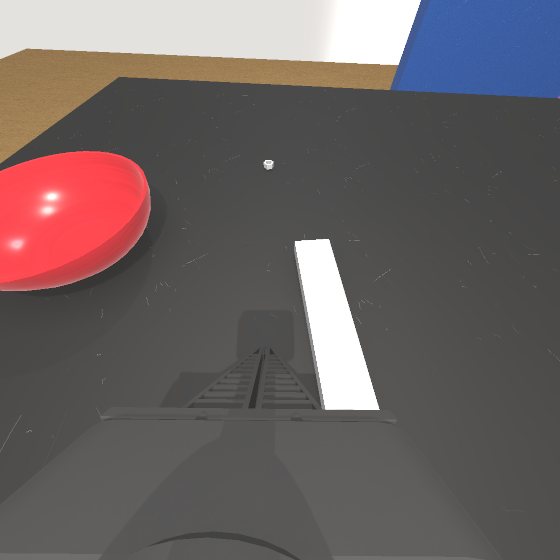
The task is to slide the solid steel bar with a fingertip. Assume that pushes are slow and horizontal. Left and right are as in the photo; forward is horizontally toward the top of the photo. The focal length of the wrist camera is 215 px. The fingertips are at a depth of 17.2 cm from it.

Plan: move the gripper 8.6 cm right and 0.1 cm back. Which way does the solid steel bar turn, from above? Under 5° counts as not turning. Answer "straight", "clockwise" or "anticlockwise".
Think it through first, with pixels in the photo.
The push goes from [265, 349] to [372, 350].
In the photo, it goes mostly right.
The center of mass is at [332, 336].
The push's line passes below the center of mass.
Pushing right, below the center of mass, turns it counterclockwise.
Answer: anticlockwise

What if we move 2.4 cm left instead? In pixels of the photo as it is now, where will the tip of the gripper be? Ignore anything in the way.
[236, 349]

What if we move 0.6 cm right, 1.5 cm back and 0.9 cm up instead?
[272, 366]
